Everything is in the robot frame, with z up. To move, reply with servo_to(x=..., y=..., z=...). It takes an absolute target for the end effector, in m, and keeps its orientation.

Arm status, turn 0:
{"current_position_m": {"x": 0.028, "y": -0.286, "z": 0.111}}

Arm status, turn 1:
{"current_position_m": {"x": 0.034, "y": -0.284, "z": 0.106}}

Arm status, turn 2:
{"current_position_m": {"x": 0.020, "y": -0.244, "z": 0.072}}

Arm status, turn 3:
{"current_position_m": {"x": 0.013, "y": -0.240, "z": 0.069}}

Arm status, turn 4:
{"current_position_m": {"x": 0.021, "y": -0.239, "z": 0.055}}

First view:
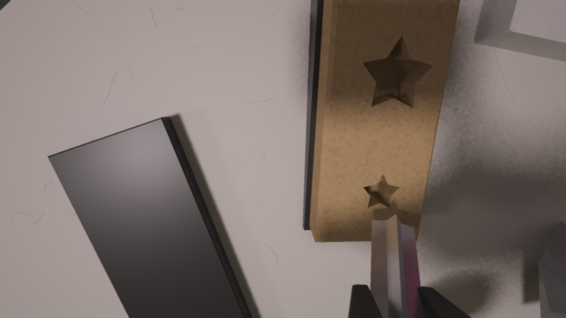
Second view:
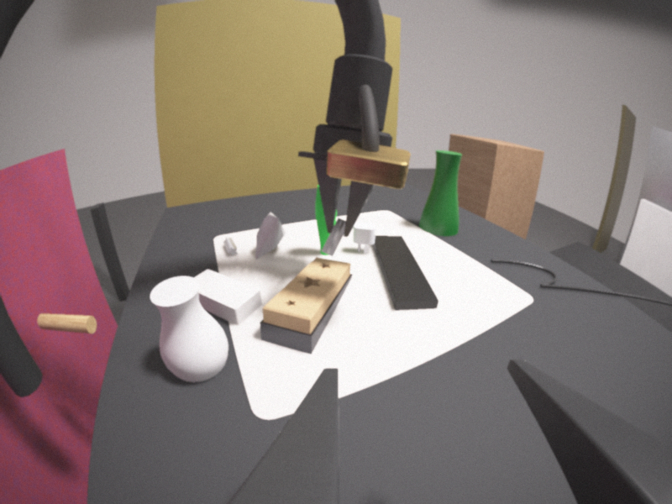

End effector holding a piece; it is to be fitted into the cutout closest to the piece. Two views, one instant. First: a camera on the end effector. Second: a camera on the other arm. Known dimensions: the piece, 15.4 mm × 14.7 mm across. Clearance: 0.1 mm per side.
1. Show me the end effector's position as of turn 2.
{"x": 0.020, "y": -0.244, "z": 0.072}
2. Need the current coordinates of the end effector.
{"x": 0.021, "y": -0.239, "z": 0.055}
